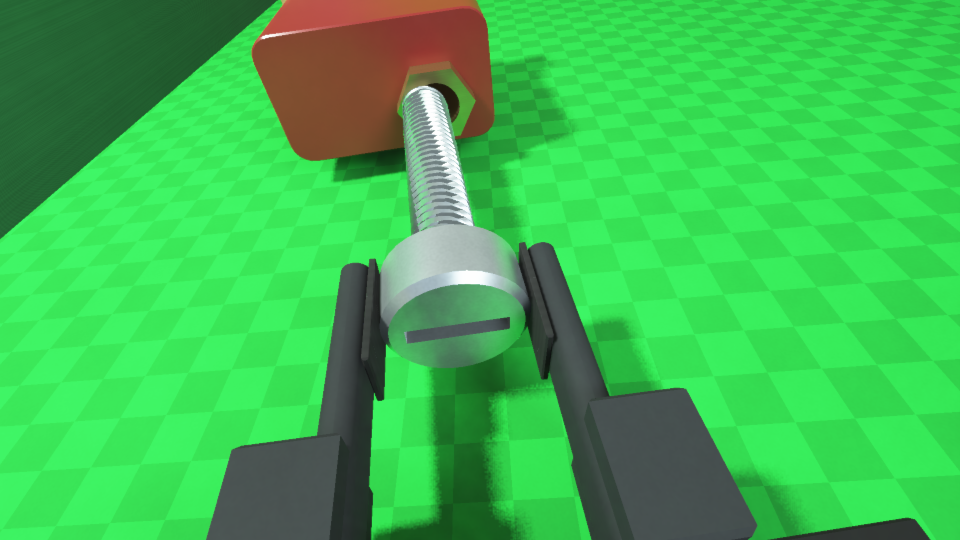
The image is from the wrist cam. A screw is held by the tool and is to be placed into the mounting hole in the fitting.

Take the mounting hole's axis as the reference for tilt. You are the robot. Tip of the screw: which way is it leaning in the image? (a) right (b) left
b
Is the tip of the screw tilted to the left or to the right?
The tip is tilted to the left.
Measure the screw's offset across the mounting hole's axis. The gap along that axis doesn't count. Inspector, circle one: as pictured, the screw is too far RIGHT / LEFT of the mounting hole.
Left
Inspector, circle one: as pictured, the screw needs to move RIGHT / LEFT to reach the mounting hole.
Right
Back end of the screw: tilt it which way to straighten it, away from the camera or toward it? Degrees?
Toward the camera, 2°
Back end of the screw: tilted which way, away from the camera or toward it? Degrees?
Away from the camera, 2°
